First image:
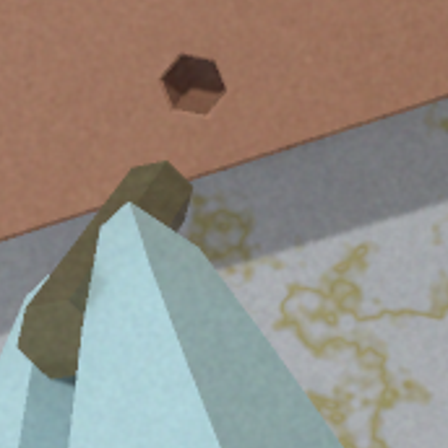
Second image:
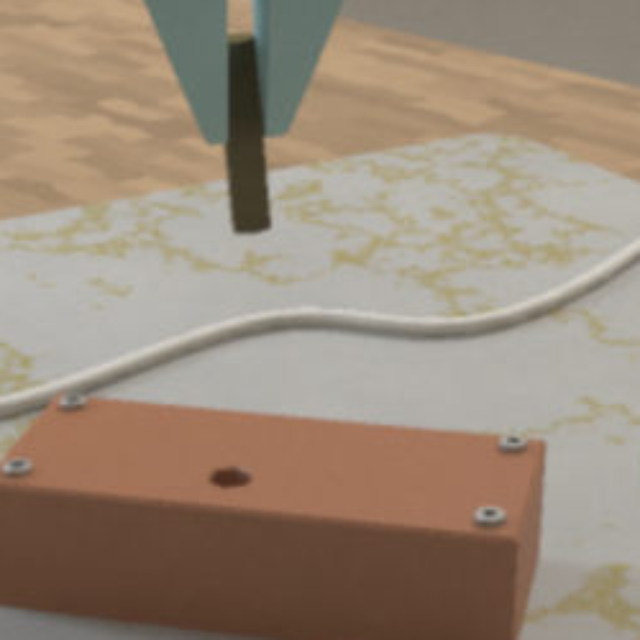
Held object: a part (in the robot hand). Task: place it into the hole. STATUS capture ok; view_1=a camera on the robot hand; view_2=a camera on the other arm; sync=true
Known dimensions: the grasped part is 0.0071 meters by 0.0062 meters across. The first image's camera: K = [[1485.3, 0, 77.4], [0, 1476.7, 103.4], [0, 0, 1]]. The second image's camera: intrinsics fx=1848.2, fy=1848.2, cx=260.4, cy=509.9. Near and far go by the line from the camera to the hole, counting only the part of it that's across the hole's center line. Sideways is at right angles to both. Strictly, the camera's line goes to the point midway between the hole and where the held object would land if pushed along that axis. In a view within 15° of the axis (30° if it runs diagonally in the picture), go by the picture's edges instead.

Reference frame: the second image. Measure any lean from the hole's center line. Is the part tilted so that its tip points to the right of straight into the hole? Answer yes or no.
yes
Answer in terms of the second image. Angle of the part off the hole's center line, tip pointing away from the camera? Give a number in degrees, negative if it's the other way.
-1
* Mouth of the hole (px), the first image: (193, 86)
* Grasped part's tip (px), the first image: (158, 193)
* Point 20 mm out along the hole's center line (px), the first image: (166, 134)
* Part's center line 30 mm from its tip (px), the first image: (63, 333)
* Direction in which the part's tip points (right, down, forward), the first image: [0.29, -0.30, 0.91]
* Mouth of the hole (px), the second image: (230, 477)
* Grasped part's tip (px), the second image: (251, 228)
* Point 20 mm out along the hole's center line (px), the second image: (227, 372)
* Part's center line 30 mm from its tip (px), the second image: (235, 45)
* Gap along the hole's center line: 4.58 cm
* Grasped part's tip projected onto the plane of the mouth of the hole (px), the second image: (255, 477)
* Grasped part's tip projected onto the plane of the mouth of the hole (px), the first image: (223, 68)
